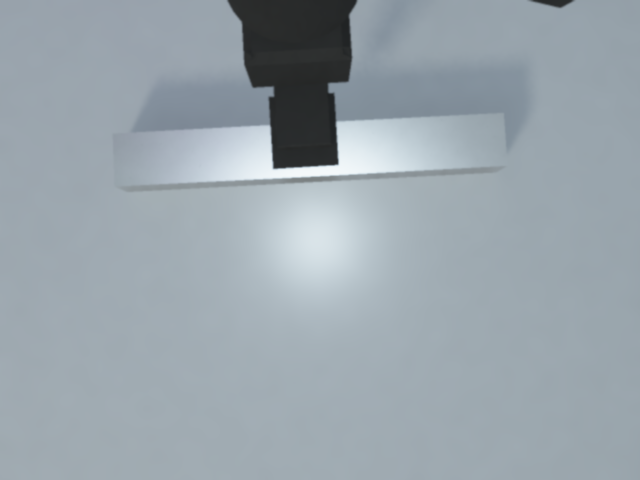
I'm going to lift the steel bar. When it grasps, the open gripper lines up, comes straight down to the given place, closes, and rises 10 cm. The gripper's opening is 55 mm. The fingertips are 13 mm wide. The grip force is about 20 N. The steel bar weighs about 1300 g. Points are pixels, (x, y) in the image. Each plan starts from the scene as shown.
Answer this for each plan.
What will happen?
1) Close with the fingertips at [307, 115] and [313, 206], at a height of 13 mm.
It's held firmly, and lifts cleanly.
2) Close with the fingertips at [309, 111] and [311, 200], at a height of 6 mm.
It's held firmly, and lifts cleanly.
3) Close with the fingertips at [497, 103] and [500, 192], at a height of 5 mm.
It swings in the fingers, since they grip too far from its center of mass.
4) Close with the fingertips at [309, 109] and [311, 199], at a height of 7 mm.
It's held firmly, and lifts cleanly.
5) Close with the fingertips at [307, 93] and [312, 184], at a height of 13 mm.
It's held firmly, and lifts cleanly.
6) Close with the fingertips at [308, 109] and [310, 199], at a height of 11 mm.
It's held firmly, and lifts cleanly.
